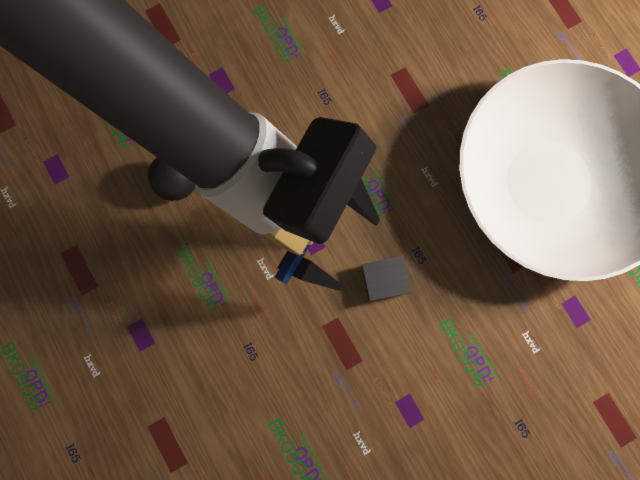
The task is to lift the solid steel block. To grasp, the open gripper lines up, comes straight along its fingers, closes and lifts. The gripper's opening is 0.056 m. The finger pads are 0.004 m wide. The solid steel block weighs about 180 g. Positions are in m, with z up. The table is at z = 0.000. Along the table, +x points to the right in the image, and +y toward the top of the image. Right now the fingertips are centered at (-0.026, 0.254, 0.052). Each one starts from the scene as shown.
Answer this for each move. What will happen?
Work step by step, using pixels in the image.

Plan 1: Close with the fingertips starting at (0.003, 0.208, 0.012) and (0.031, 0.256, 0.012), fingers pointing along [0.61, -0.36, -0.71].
Open fingertips: (388, 312) and (419, 257)
Their height above the table: 0.012 m
Way in: clear.
The fingers overlap it by 0.012 m from their tips.
They meet a corner or a slope.
That's too steep for friction to hold.
Answer: It slips out of the fingers as they lift.

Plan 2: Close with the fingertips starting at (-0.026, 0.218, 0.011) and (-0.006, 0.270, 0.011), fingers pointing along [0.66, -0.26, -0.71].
Open fingertips: (355, 301) and (377, 242)
Their height above the table: 0.011 m
Way in: clear.
The fingers overlap it by 0.010 m from their tips.
They meet a corner or a slope.
That's too steep for friction to hold.
Answer: It slips out as the fingers close.

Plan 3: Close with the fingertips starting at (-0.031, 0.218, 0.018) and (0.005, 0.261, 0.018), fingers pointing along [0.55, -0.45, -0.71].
Open fingertips: (350, 301) and (391, 251)
Their height above the table: 0.018 m
Way in: clear.
The fingers overlap it by 0.003 m from their tips.
They meet a corner or a slope.
That's too steep for friction to hold.
Answer: It slips out of the fingers as they lift.

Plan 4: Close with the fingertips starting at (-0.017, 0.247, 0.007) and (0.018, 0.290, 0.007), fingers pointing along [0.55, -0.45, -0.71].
Open fingertips: (364, 268) and (403, 220)
Their height above the table: 0.007 m
Way in: a finger hits the solid steel block at (362, 265).
Answer: A finger hits the solid steel block on the way in.

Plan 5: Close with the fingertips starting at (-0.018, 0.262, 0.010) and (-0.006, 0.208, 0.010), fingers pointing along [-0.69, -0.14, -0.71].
Open fingertips: (364, 251) and (378, 313)
Their height above the table: 0.010 m
Way in: clear.
The fingers overlap it by 0.014 m from their tips.
Width at the pads: 0.032 m
Once gripped, the pads press on it head-on.
Weight: about 180 g
Center of mass: (385, 278)
The pads can hold that.
Answer: It's held firmly, and lifts cleanly.

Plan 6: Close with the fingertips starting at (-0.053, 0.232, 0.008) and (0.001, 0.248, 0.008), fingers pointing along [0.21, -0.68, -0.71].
Open fingertips: (325, 285) and (385, 267)
Their height above the table: 0.008 m
Way in: a finger hits the solid steel block at (384, 260).
Answer: A finger hits the solid steel block on the way in.
